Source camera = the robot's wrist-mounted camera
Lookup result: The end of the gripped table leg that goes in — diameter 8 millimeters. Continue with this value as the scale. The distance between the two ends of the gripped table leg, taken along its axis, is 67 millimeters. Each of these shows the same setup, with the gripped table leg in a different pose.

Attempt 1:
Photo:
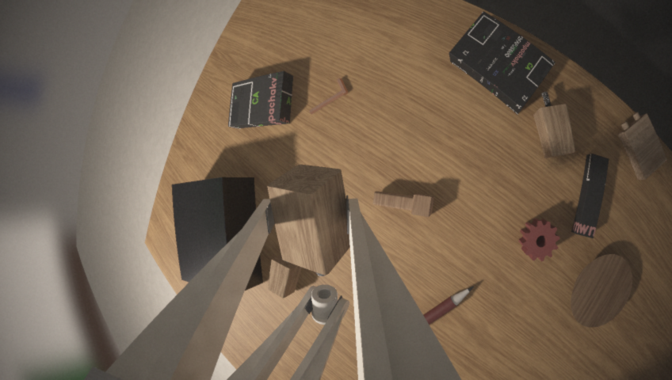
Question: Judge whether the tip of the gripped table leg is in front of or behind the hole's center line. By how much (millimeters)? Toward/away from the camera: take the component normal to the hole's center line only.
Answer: in front, 4.2 mm
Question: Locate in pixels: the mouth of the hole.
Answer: (324,293)
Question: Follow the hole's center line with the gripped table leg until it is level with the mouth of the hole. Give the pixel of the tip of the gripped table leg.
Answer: (324,297)
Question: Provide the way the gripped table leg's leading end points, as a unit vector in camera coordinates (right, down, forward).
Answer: [0.11, 0.88, 0.46]

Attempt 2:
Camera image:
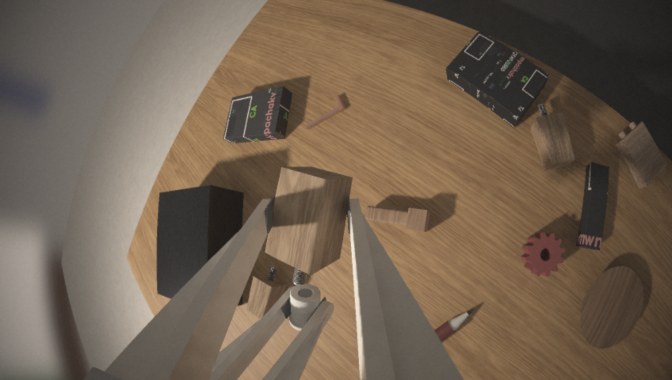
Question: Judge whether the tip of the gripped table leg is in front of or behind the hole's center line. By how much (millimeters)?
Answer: behind, 1.0 mm
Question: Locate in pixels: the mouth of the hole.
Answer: (305,292)
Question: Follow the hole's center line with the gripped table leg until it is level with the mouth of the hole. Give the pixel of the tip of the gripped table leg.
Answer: (299,291)
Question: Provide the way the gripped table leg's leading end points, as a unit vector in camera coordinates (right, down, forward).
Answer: [-0.19, 0.96, 0.18]

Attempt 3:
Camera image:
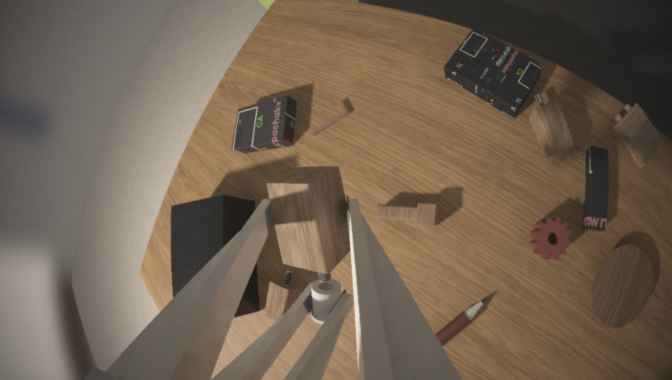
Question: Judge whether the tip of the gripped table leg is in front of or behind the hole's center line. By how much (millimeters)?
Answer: in front, 1.8 mm
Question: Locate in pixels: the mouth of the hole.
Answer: (326,285)
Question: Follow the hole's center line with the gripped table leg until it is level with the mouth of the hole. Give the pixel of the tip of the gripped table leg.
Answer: (325,287)
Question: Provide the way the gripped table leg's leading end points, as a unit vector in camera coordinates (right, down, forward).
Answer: [0.16, 0.94, 0.31]

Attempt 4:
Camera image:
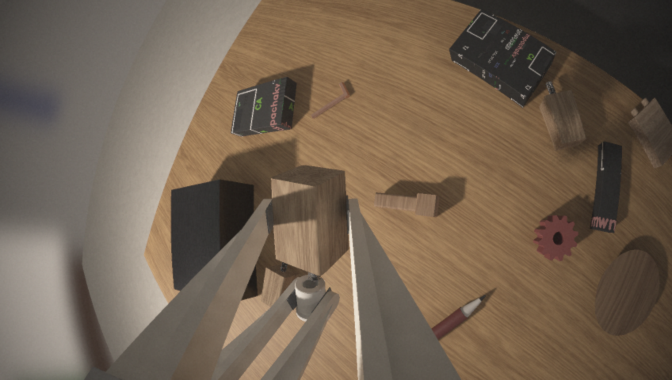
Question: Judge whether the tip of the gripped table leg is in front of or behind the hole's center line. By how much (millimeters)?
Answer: behind, 4.3 mm
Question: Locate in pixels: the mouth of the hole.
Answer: (309,283)
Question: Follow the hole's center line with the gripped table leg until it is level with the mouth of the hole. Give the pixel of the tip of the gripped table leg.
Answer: (314,278)
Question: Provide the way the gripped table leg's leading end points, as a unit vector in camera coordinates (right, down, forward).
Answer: [0.01, 0.94, 0.34]

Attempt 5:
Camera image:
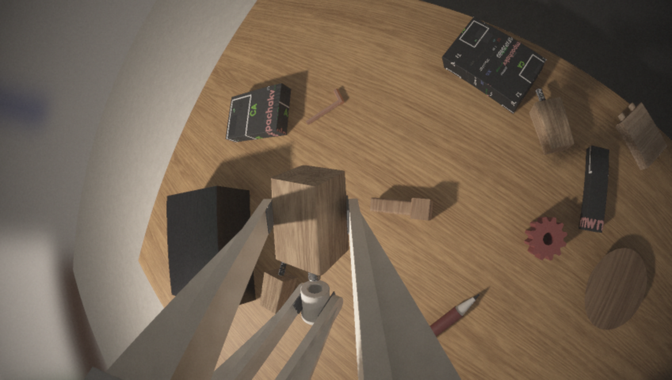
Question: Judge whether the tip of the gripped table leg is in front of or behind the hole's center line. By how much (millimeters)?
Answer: in front, 0.2 mm
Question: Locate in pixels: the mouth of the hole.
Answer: (315,288)
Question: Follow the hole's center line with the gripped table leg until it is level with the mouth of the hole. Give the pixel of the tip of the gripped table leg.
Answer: (315,288)
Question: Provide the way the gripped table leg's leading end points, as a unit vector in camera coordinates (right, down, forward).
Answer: [0.01, 0.94, 0.34]

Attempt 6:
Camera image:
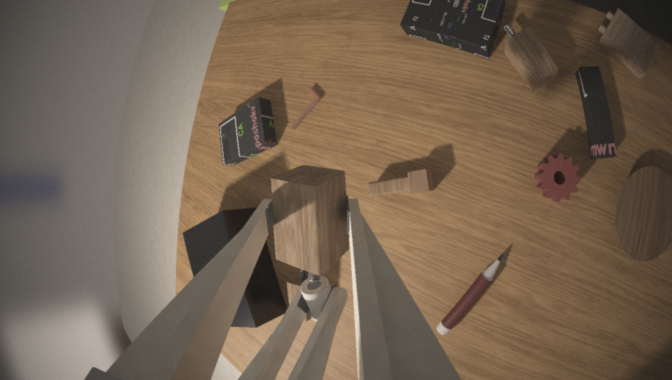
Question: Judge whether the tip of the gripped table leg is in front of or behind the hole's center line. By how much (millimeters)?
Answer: behind, 0.7 mm
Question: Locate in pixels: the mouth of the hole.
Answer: (313,284)
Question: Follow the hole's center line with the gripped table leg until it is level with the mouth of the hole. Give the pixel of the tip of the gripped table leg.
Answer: (316,282)
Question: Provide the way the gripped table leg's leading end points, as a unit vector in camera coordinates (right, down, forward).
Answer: [0.01, 0.94, 0.34]

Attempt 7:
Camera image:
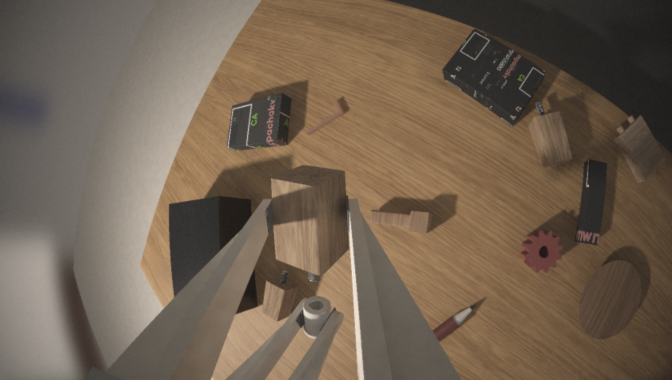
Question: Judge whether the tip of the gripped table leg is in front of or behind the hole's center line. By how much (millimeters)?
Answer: 0.0 mm
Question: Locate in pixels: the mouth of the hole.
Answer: (316,304)
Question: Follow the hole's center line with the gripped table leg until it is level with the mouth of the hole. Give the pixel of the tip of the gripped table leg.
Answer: (316,304)
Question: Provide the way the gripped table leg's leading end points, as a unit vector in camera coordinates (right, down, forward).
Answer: [0.01, 0.94, 0.34]

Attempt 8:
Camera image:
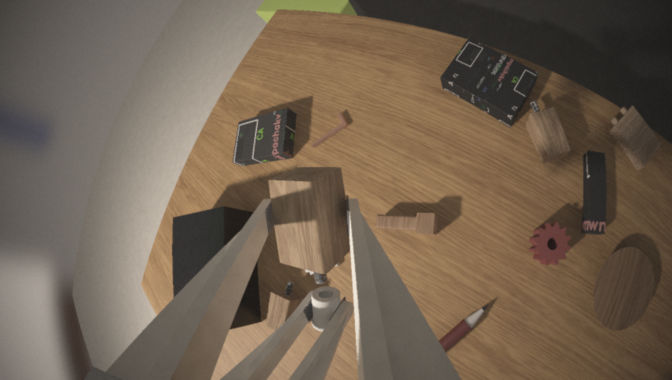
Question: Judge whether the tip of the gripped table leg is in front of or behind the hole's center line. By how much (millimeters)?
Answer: in front, 3.0 mm
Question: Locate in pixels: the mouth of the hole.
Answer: (325,293)
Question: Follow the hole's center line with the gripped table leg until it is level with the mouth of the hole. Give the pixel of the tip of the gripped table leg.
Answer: (322,296)
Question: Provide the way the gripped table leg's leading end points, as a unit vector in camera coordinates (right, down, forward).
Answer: [0.11, 0.95, 0.28]
